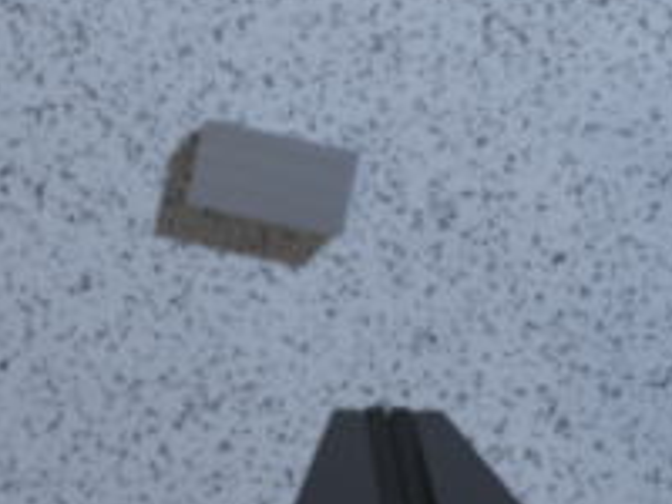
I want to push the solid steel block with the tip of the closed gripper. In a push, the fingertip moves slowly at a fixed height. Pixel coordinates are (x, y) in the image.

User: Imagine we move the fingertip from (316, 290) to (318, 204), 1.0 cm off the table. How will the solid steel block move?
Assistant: It slides, and turns counterclockwise by about 25° (seen from above).
